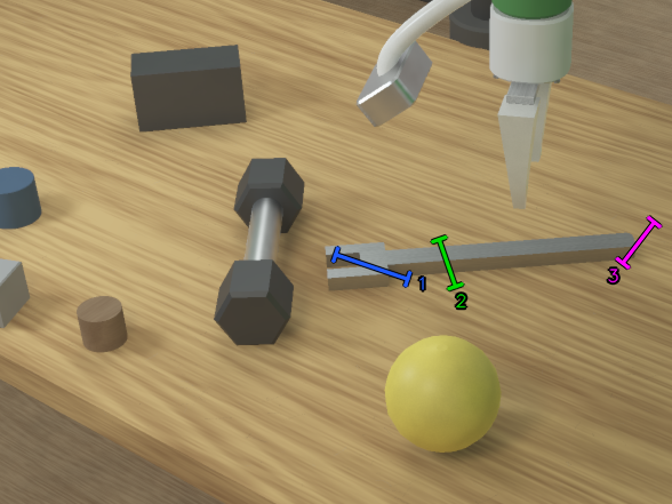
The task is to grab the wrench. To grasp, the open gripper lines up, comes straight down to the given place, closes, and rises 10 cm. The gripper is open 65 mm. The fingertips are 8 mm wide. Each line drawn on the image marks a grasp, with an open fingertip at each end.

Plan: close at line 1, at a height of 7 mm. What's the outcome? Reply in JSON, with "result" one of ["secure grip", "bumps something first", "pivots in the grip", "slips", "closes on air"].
{"result": "bumps something first"}
